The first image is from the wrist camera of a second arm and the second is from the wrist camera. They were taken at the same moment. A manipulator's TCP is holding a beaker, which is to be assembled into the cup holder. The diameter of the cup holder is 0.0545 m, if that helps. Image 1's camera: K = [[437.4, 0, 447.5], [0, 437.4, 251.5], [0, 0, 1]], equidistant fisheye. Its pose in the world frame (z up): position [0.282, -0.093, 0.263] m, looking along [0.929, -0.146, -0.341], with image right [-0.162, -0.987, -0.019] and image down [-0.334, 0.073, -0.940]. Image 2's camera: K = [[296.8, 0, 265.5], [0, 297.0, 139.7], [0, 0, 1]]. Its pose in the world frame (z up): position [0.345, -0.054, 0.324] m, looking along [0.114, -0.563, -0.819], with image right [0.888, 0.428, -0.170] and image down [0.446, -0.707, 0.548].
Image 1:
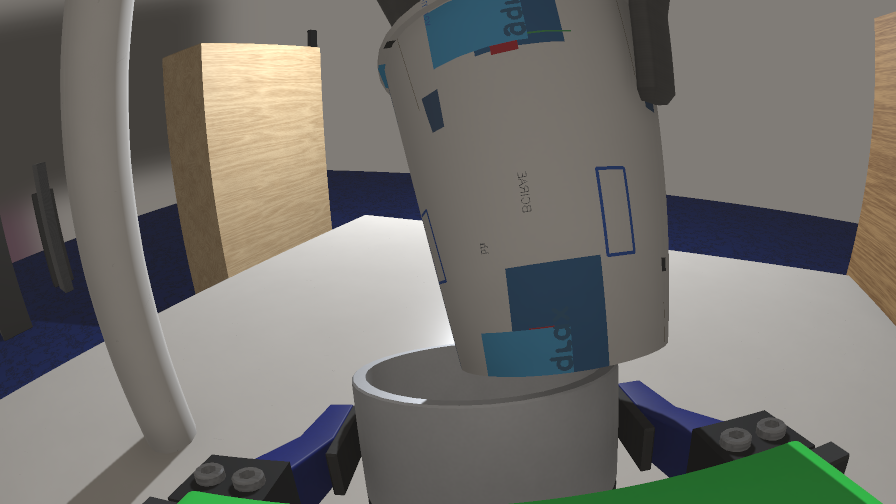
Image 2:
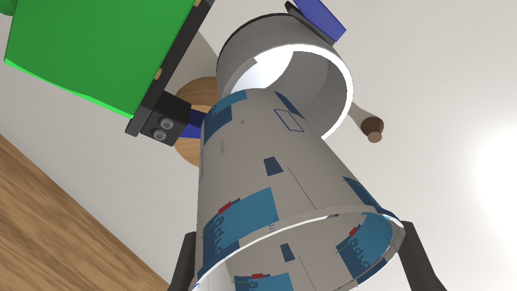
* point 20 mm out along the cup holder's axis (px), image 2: (299, 137)
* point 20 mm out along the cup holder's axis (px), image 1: (477, 277)
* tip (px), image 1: (564, 352)
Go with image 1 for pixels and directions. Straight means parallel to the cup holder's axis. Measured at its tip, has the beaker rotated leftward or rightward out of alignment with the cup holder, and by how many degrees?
Rightward, 3°
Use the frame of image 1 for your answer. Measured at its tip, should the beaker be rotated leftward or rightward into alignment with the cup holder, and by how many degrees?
Leftward, 3°
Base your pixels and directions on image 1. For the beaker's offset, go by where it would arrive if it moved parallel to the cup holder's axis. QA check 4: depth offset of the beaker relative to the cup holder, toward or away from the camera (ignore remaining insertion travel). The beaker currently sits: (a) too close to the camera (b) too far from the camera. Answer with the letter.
a
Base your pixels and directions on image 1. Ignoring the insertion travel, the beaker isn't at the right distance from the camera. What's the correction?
Move it farther from the camera.
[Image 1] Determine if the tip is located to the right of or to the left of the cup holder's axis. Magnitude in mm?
right, 17.8 mm
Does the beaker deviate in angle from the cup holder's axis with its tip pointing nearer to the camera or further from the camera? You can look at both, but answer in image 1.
nearer
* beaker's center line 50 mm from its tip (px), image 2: (283, 226)
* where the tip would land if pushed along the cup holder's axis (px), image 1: (565, 366)
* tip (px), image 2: (250, 129)
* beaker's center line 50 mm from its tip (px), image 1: (529, 124)
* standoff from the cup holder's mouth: 3.0 mm
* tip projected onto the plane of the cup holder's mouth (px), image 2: (249, 125)
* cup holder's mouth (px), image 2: (288, 108)
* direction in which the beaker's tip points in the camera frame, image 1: [0.12, 0.99, -0.11]
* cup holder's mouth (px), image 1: (484, 363)
